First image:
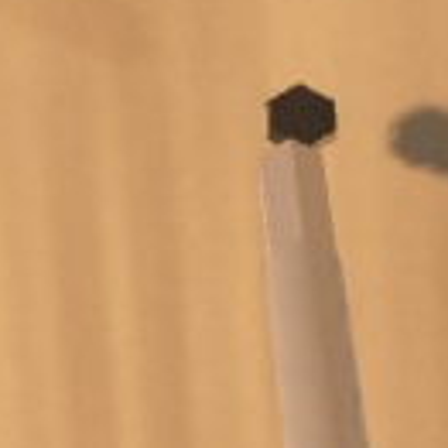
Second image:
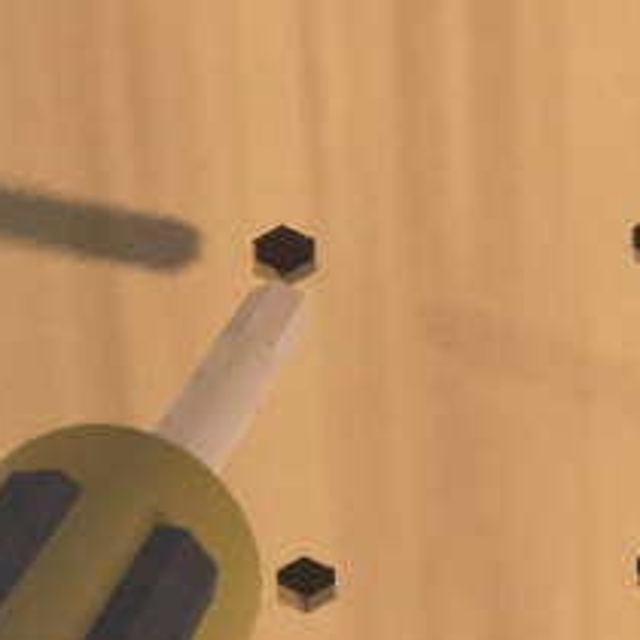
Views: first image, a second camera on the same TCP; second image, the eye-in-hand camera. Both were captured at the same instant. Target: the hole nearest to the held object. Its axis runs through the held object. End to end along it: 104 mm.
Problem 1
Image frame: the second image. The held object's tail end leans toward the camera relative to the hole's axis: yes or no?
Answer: yes
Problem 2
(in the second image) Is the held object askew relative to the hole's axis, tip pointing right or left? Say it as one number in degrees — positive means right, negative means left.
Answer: 9.8
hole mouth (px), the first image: [301, 120]
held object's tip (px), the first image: [290, 167]
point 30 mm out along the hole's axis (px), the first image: [245, 343]
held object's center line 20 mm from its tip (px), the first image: [319, 388]
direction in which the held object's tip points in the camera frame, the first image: [-0.14, -0.59, 0.79]
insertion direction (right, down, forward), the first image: [0.00, -0.43, 0.90]
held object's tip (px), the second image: [278, 308]
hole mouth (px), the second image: [283, 256]
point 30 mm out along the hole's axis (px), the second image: [254, 548]
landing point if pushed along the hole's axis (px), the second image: [283, 253]
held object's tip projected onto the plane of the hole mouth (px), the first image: [301, 124]
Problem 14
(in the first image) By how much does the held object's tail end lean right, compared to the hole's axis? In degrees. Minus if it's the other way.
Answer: 11.0
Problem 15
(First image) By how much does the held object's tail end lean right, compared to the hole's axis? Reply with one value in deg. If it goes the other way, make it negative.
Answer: 11.0
